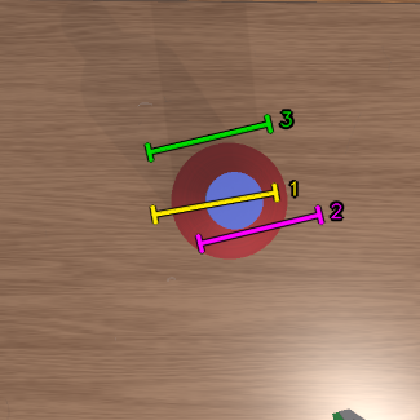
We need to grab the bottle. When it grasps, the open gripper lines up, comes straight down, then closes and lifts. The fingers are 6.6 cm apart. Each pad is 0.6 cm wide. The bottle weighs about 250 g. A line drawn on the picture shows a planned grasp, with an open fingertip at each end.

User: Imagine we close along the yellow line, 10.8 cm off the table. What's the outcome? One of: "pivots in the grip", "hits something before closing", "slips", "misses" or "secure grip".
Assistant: secure grip
